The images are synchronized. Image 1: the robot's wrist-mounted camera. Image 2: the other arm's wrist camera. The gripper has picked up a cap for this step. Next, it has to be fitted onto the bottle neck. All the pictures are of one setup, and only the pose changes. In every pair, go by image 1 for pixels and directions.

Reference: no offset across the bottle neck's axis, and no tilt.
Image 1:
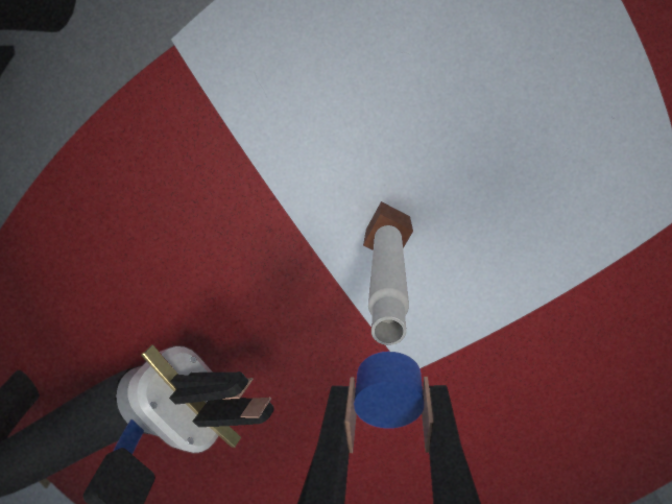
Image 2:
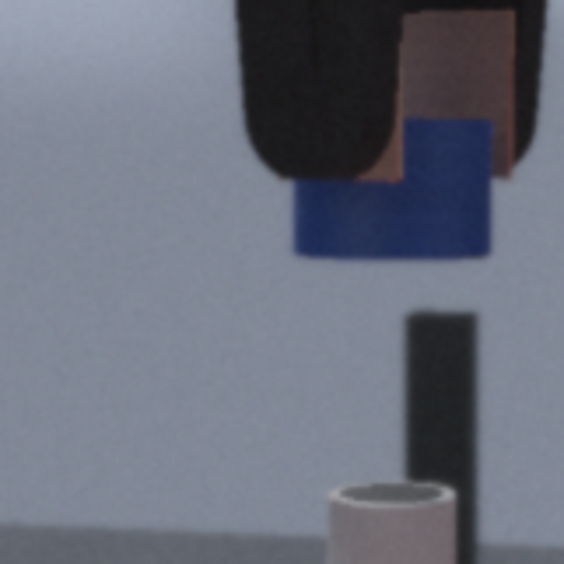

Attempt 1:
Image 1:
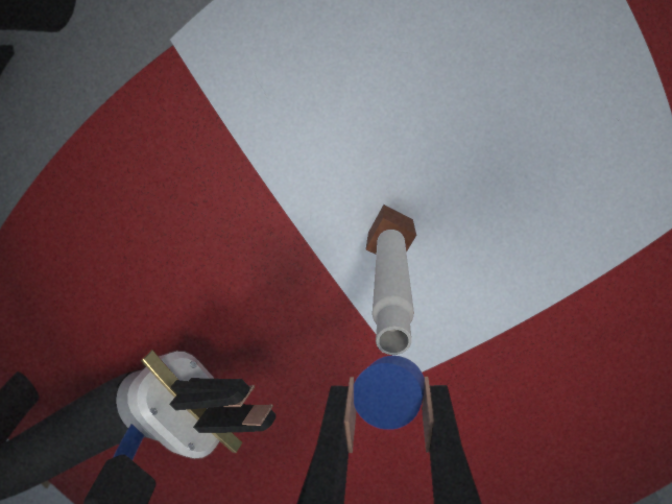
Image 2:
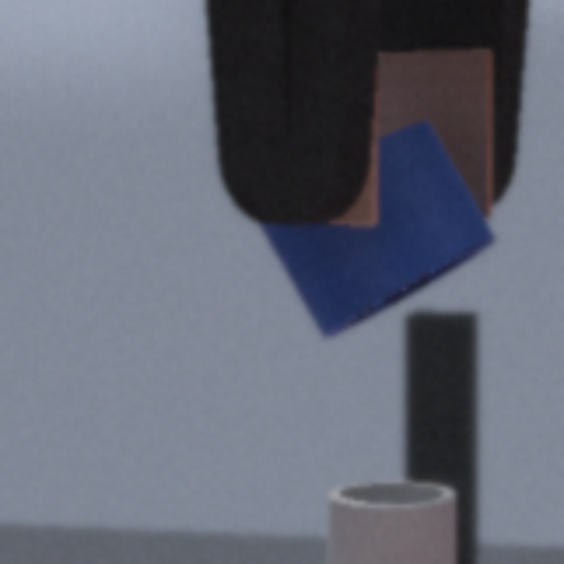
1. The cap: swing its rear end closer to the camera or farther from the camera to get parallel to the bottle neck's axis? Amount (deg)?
Farther, 30°
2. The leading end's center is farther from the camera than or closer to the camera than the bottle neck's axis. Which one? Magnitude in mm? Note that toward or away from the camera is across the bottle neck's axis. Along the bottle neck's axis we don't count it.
Farther, 2 mm
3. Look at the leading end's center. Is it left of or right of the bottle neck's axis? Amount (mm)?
0 mm
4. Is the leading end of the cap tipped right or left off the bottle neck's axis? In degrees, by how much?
Right, 9°
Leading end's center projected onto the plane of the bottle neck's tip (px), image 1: (393, 346)

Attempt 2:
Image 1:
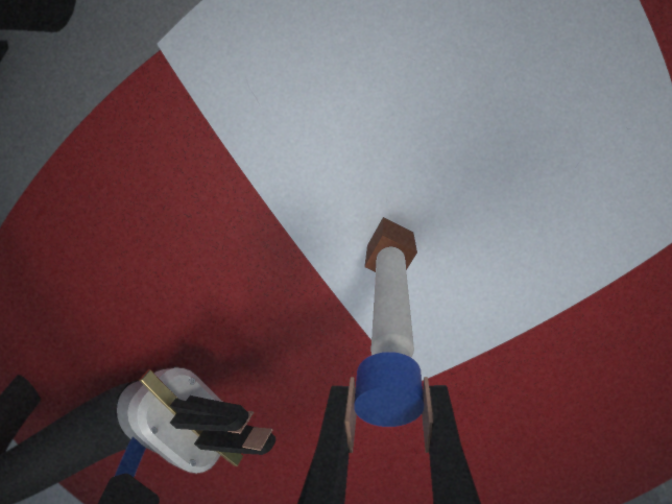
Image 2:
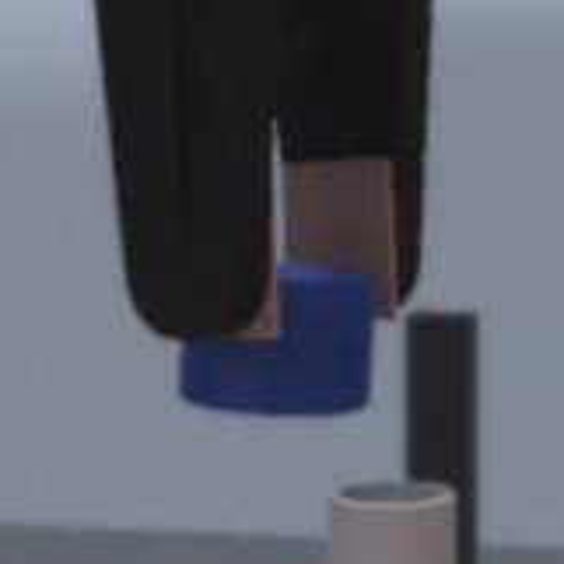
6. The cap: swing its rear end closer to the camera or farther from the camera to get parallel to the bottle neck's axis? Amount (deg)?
Closer, 4°
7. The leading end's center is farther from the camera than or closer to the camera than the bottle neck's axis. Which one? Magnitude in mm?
Closer, 13 mm
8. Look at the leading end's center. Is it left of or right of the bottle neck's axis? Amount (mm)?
Left, 1 mm
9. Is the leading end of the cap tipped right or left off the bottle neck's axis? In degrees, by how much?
0°
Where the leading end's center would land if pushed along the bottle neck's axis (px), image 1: (388, 355)

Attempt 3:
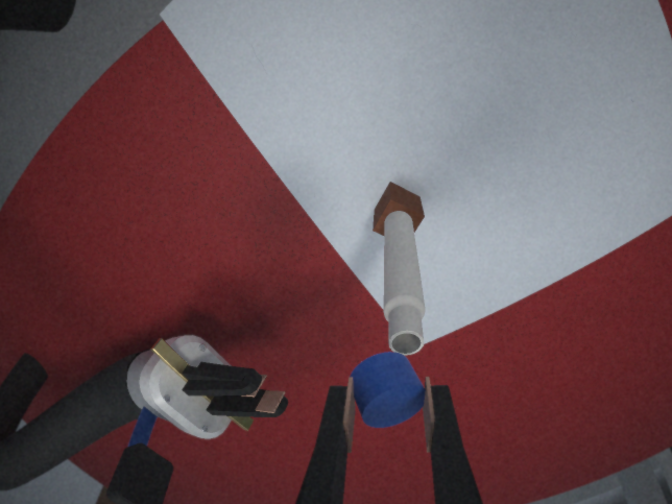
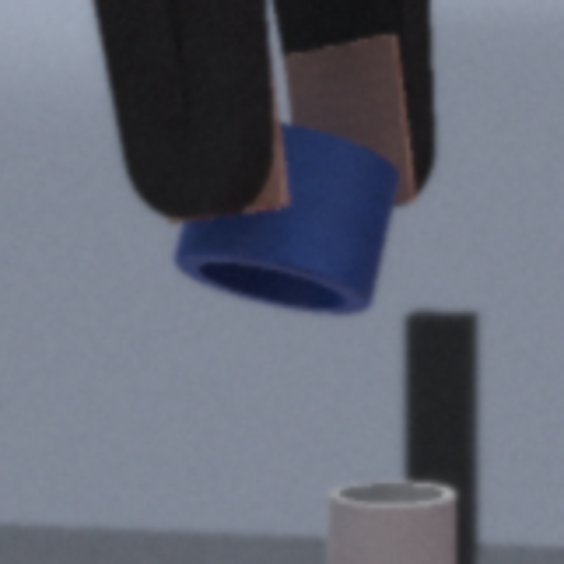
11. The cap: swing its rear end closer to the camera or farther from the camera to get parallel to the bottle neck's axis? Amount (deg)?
Closer, 1°
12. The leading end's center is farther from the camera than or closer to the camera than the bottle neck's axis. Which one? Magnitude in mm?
Closer, 8 mm
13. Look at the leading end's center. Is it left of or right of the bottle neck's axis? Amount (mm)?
Left, 9 mm
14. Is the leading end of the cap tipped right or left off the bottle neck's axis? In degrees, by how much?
Left, 21°
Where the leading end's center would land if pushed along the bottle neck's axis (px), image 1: (380, 328)

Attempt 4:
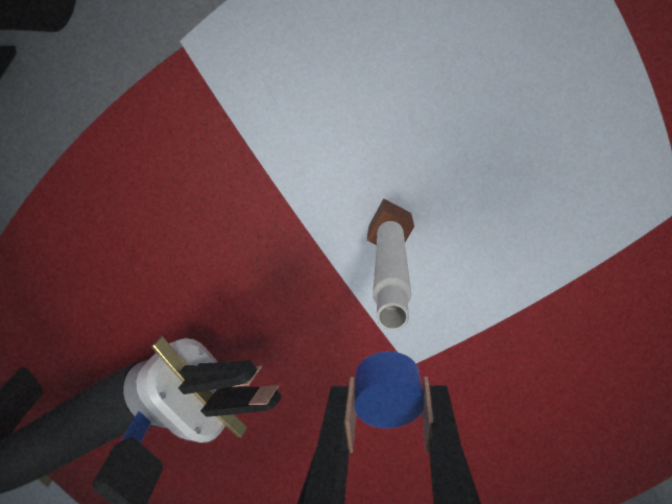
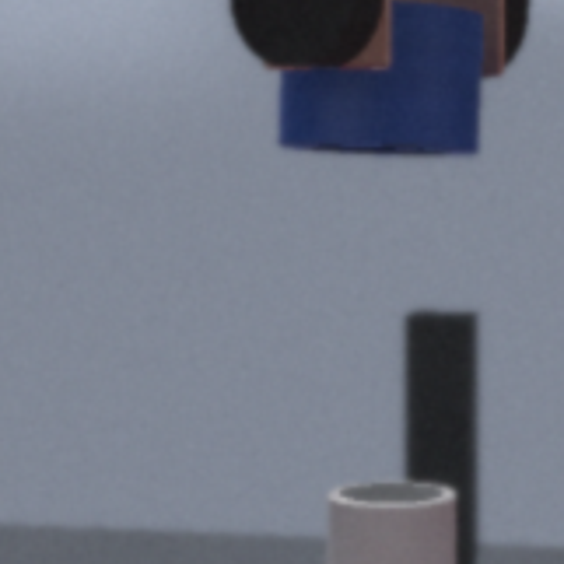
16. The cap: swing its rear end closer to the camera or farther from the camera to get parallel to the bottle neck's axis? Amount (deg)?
0°
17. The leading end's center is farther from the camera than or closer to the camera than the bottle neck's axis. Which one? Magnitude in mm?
0 mm
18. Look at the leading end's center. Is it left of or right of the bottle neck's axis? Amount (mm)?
Left, 2 mm
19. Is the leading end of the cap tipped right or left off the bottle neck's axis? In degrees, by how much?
Left, 3°
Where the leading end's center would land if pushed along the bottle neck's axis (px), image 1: (387, 316)

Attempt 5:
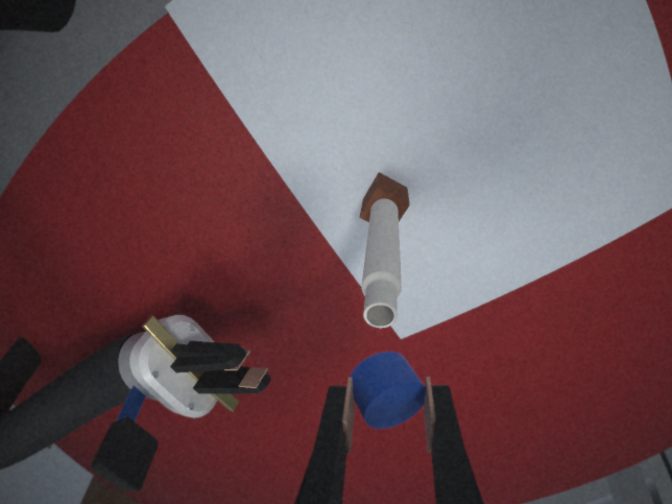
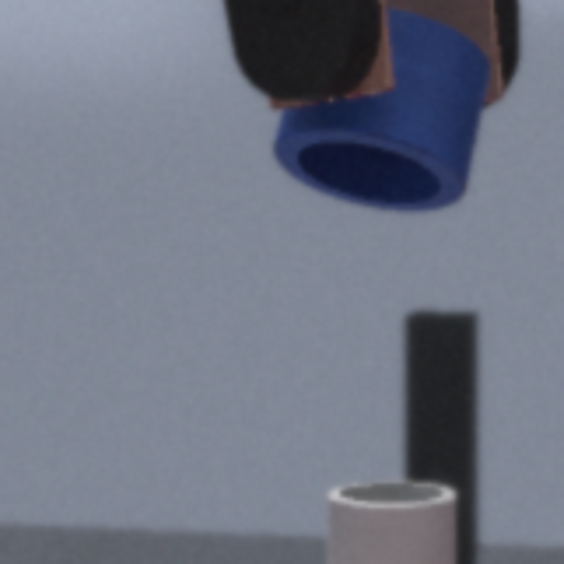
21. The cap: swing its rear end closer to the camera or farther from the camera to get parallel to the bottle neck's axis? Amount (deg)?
Farther, 3°
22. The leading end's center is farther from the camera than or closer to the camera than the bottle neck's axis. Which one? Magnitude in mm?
Closer, 3 mm
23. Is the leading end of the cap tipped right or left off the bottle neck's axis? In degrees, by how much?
Left, 25°
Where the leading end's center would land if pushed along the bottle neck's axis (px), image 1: (380, 310)
